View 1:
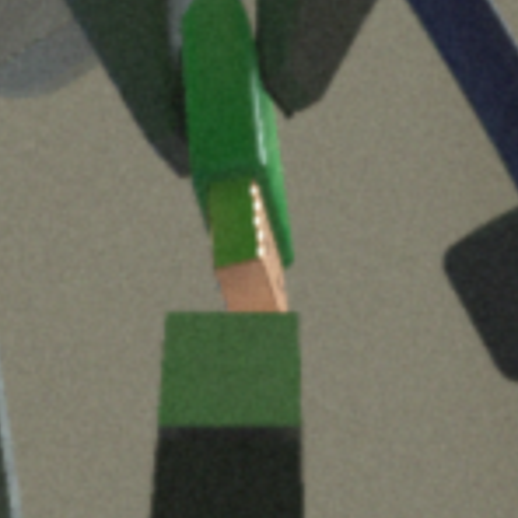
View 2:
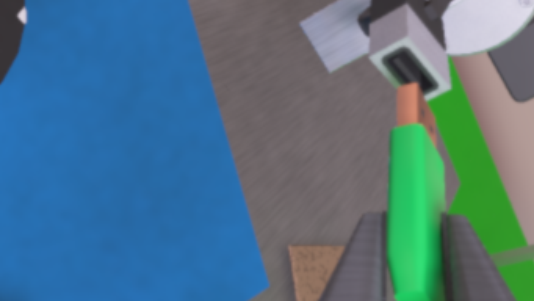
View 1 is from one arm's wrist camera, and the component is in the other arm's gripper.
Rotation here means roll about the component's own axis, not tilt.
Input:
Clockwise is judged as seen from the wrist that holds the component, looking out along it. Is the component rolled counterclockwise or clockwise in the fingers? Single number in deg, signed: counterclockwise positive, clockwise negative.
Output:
21
